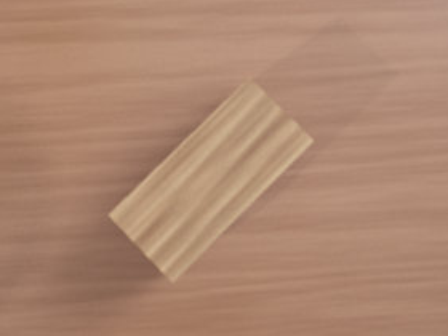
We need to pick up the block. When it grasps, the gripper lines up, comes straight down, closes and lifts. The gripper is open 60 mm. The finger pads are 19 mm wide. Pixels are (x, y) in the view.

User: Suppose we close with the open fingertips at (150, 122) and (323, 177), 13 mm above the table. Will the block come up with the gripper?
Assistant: Yes.
